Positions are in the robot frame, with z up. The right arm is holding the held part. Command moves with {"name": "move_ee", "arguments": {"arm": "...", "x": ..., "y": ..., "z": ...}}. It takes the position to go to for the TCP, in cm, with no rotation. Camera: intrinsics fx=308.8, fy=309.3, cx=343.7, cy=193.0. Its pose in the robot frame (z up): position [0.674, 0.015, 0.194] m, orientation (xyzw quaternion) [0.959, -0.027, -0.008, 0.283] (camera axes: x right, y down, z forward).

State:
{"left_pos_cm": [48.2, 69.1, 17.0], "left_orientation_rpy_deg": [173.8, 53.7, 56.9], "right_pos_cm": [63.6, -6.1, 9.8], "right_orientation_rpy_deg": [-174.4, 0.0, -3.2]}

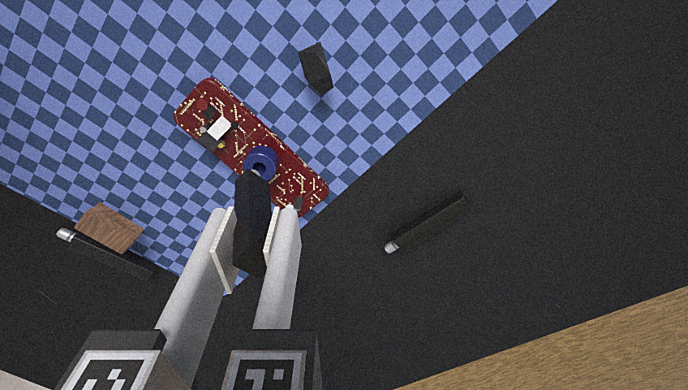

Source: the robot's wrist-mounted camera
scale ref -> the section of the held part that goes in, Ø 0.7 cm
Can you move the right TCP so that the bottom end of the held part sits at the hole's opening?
{"name": "move_ee", "arguments": {"arm": "right", "x": 63.4, "y": -6.7, "z": 8.1}}
